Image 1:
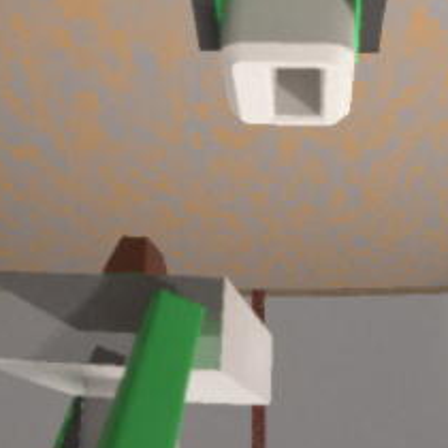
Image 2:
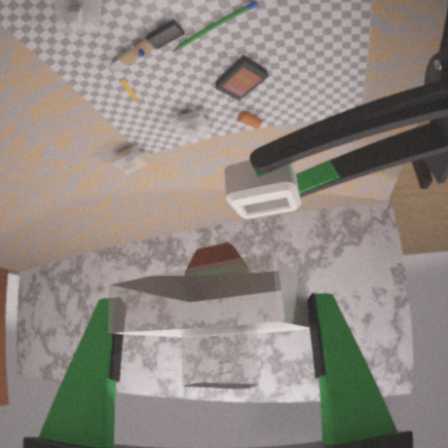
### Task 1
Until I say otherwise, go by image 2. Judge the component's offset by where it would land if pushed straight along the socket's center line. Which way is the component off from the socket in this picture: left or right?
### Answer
left
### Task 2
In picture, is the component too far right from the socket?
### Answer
No
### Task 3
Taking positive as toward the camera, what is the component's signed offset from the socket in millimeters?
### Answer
+23.9 mm
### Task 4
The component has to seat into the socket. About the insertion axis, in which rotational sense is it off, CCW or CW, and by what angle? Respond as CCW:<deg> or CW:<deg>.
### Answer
CCW:6
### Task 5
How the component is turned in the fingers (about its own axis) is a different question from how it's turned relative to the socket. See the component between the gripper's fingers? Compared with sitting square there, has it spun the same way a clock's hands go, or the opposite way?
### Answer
It has spun the opposite way to a clock's hands, by 28°.
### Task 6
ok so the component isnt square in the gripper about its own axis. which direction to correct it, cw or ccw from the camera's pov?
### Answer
cw
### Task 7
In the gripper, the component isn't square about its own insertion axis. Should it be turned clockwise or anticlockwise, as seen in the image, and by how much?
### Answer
clockwise, 28°
